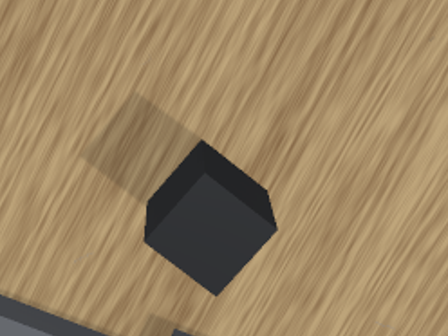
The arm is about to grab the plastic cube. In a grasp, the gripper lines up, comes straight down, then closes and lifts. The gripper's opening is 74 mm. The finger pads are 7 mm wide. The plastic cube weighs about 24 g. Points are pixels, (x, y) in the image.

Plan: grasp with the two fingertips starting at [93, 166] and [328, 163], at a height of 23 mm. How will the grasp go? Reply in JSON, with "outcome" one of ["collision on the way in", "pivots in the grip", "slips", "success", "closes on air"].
{"outcome": "slips"}
